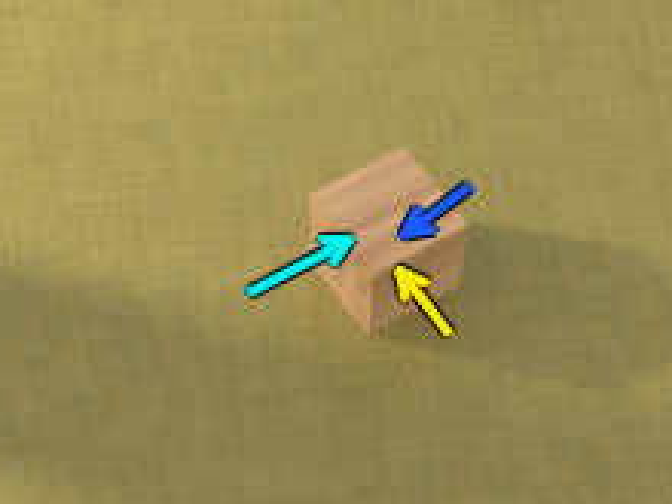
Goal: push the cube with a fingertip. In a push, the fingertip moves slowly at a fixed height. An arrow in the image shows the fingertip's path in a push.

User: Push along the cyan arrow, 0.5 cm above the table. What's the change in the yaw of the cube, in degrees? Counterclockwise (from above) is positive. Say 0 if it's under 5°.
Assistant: -41
